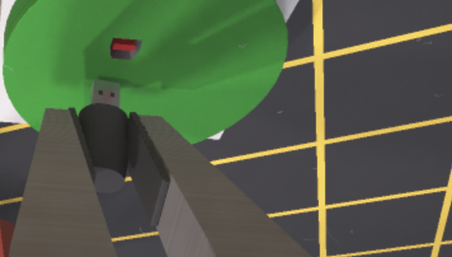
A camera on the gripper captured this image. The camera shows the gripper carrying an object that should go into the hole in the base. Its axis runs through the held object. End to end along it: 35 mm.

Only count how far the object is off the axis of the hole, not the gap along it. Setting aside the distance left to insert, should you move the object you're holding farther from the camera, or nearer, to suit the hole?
Nearer
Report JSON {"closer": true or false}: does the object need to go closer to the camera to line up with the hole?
{"closer": true}
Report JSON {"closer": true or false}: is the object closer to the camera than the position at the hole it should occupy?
{"closer": false}
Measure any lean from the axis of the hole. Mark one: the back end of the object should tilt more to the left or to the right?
right
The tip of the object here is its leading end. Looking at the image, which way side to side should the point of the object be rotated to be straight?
Left
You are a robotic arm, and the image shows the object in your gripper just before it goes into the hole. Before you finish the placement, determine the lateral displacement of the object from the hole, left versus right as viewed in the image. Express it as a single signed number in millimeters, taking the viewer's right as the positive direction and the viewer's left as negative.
-7.8 mm
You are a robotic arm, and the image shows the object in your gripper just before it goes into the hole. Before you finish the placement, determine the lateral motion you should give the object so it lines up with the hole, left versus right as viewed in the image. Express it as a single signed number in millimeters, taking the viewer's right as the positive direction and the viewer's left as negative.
+7.8 mm
